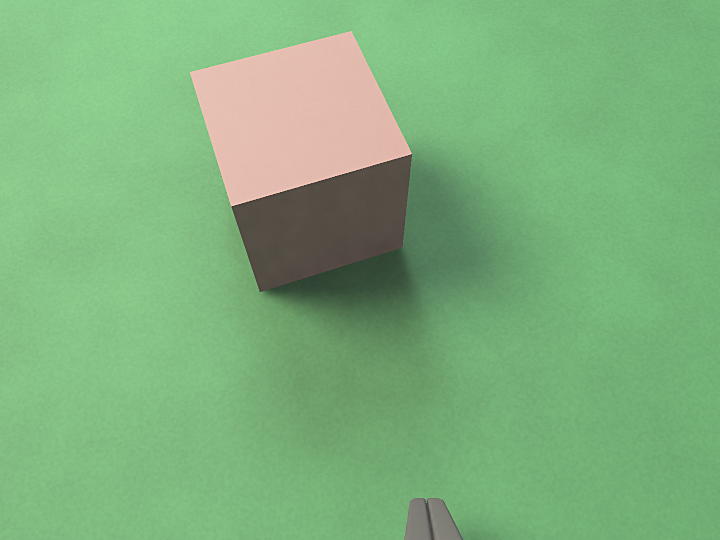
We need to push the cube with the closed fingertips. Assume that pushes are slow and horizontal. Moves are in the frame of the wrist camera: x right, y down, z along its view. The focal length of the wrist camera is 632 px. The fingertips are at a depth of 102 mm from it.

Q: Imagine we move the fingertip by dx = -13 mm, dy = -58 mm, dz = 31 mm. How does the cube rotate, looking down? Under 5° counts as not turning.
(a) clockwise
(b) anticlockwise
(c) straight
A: b

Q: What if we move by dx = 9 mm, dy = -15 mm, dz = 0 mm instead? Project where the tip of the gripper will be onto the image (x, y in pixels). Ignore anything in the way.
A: [481, 414]
